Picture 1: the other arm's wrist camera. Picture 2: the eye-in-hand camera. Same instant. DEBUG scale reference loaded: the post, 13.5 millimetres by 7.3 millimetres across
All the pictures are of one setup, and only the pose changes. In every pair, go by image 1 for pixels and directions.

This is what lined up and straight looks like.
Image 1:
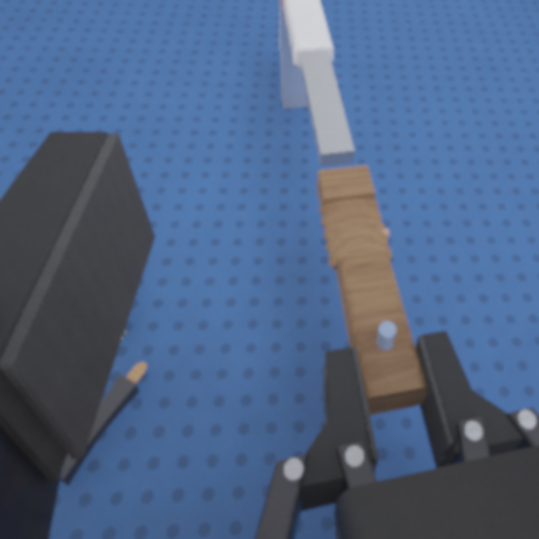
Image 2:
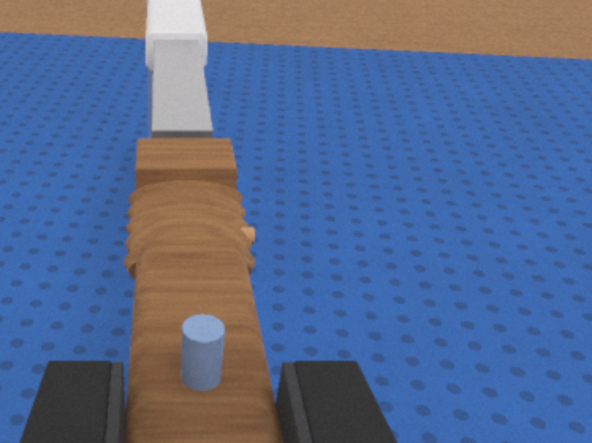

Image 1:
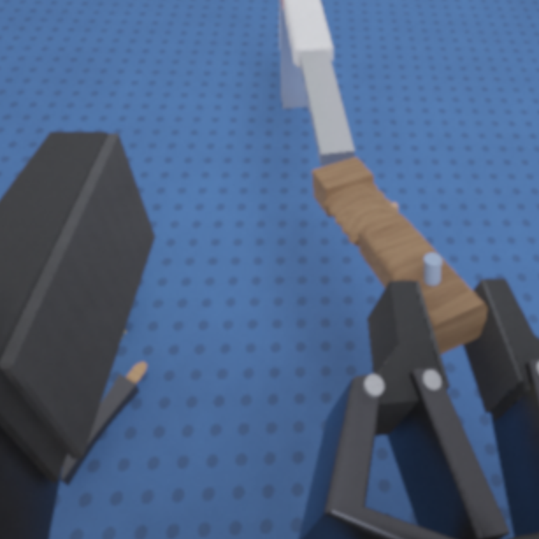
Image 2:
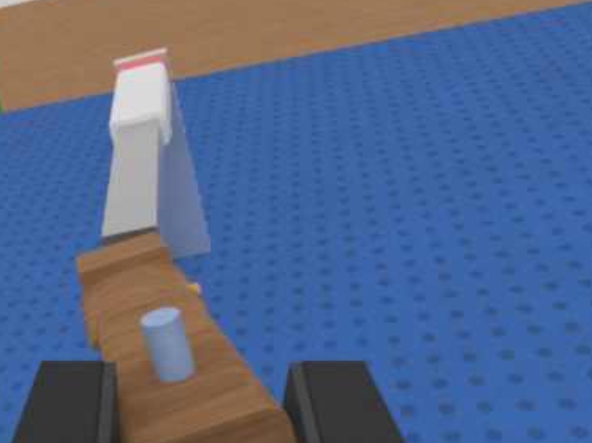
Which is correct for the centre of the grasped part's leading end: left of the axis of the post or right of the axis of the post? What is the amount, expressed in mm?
Left, 2 mm
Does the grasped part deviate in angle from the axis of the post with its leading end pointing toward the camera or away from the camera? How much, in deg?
Away, 12.6°
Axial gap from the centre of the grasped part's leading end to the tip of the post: 8 mm
